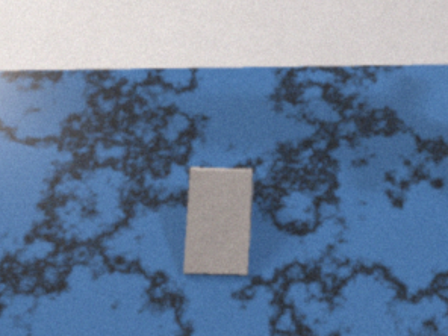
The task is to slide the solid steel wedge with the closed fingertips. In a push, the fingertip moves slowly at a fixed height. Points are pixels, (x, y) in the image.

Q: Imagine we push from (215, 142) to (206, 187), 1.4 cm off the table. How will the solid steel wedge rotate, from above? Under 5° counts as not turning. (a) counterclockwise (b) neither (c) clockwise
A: a
